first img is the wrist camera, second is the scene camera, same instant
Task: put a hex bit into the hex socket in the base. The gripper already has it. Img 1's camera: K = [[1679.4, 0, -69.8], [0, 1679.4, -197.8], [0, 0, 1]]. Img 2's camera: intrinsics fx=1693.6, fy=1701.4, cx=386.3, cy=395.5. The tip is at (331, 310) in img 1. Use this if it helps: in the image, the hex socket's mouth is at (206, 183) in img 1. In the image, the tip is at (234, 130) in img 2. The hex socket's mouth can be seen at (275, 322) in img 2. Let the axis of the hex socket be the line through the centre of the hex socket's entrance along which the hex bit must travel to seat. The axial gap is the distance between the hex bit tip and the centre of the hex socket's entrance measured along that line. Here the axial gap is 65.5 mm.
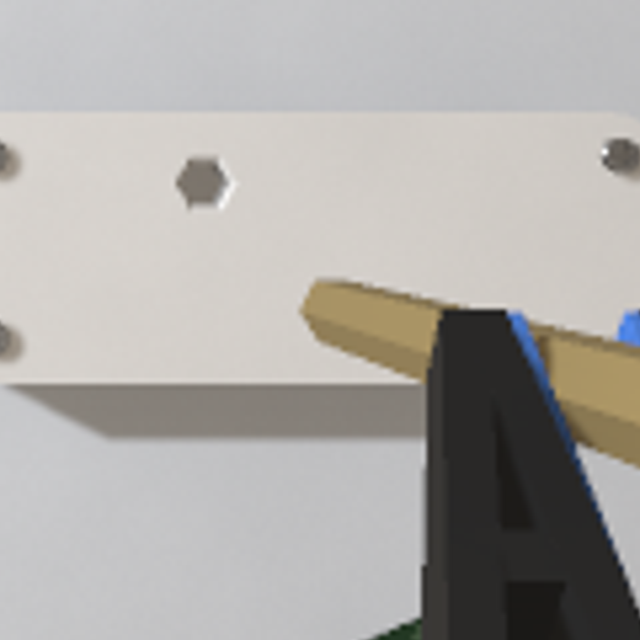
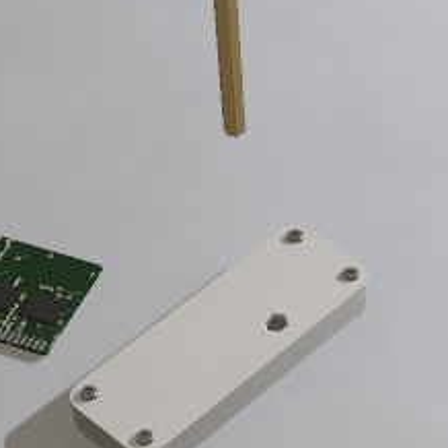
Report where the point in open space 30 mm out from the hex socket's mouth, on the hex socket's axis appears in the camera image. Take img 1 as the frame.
(249, 182)
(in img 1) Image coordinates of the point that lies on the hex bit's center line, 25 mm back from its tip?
(410, 334)
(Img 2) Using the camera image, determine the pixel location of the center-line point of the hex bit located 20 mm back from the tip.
(230, 69)
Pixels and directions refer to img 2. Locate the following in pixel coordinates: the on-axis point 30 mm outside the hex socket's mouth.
(271, 248)
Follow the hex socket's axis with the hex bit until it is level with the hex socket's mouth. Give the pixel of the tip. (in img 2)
(246, 302)
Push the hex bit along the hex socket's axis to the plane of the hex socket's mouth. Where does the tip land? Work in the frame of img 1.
(211, 273)
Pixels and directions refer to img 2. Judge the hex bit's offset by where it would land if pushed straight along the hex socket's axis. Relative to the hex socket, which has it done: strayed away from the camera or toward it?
away
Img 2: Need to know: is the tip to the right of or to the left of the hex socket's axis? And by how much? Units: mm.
7.8 mm left
